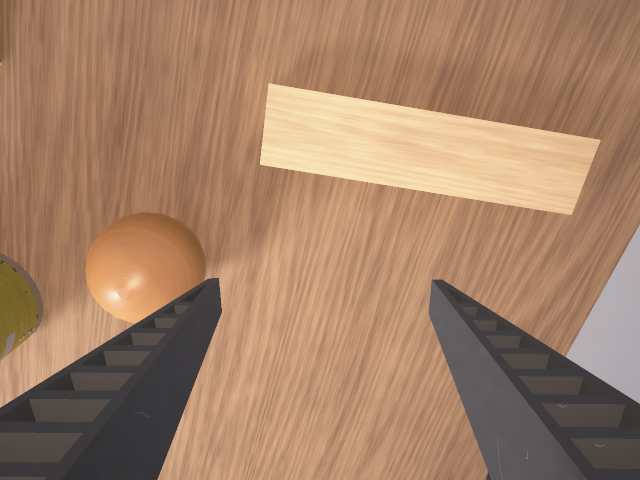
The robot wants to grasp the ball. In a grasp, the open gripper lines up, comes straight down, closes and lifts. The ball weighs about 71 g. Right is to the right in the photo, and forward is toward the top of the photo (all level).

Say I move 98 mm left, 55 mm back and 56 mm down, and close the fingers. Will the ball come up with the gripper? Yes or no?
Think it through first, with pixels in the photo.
Open fingertips: [82, 334] and [225, 335]
Their height above the table: 36 mm
Way in: clear.
Between the pads: nothing. They close 2 mm to the side of it.
Answer: No
